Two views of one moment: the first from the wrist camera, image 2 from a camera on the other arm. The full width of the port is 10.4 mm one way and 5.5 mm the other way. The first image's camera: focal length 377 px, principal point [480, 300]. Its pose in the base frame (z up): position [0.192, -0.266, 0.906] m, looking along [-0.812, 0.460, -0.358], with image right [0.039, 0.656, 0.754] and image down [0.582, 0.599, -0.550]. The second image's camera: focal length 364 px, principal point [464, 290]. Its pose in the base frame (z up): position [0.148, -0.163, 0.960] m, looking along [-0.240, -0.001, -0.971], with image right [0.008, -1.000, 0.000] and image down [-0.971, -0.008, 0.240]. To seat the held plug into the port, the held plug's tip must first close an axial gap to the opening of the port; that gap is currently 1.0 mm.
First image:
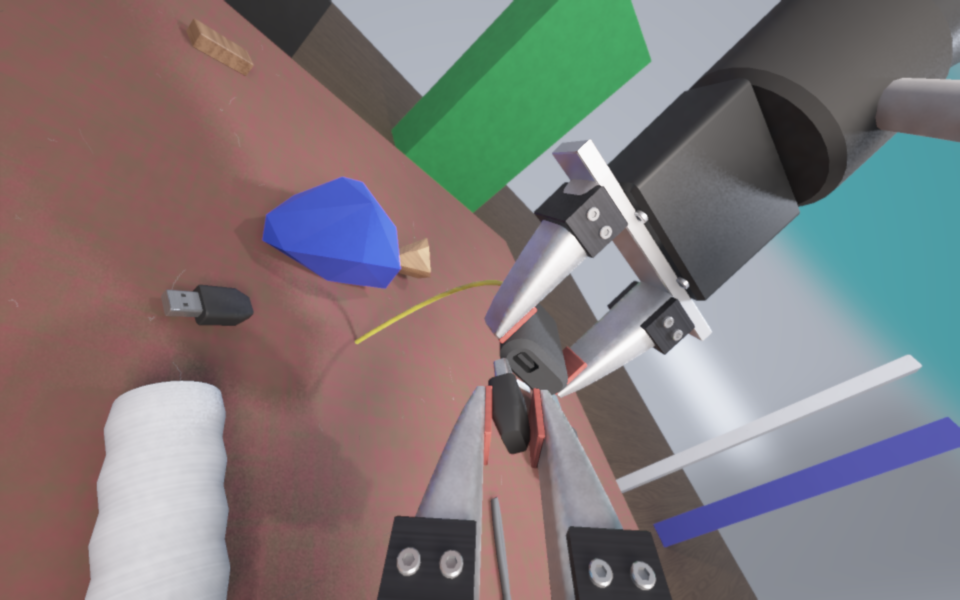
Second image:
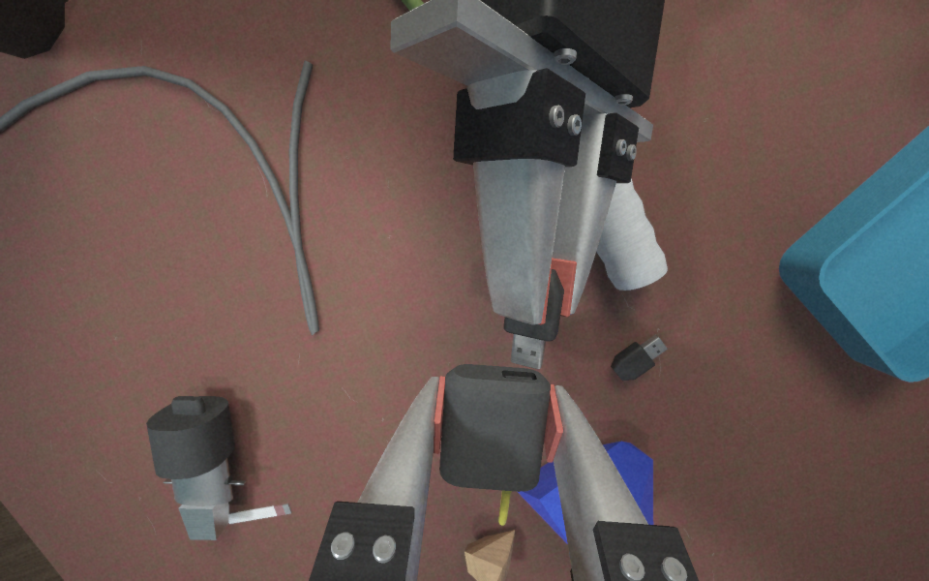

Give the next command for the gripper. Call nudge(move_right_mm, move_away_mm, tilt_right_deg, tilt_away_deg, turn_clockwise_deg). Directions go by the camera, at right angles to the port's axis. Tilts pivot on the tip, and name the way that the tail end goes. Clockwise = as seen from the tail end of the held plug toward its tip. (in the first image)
nudge(8.2, -1.6, -5, 3, -21)
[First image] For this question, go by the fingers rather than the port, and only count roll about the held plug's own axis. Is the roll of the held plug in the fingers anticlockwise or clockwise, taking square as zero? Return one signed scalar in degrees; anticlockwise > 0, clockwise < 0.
21.5
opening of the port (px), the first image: [525, 362]
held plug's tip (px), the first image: [503, 369]
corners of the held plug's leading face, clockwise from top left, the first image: [492, 360], [506, 356], [514, 377], [500, 380]
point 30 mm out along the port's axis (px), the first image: [532, 435]
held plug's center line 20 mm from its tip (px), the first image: [509, 411]
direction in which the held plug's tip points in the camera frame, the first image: [-0.05, -0.51, 0.86]
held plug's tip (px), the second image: [526, 362]
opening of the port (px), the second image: [519, 375]
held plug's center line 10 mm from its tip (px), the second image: [530, 334]
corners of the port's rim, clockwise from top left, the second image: [501, 370], [534, 372], [537, 380], [502, 377]
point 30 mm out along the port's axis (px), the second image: [529, 278]
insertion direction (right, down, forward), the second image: [-0.07, 0.98, 0.20]
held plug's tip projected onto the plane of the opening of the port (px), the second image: [526, 365]
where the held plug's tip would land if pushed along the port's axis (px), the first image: [503, 367]
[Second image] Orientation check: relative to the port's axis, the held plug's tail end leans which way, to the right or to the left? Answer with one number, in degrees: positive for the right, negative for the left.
0.9
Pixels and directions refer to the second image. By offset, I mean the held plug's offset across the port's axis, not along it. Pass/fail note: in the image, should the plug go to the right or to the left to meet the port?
To the left
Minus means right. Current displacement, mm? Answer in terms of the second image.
-1.8 mm
